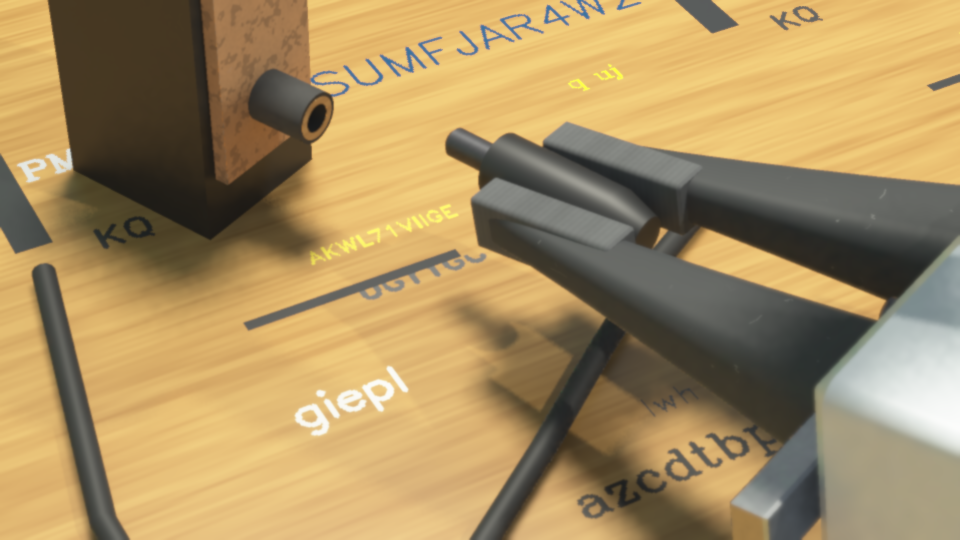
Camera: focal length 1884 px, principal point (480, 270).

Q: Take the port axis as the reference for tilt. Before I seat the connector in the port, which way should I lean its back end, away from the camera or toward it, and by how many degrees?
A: Away from the camera, by 4.9 degrees.

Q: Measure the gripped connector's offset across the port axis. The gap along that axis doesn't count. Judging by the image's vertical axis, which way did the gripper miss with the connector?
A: Up

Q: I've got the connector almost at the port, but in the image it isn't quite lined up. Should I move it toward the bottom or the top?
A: bottom

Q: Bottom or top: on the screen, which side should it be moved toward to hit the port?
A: bottom

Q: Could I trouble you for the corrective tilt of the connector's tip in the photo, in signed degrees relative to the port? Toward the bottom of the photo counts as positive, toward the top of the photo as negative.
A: +2.0°

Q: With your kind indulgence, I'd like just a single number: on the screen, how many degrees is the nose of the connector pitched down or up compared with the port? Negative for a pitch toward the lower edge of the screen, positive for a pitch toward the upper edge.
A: +2.0°
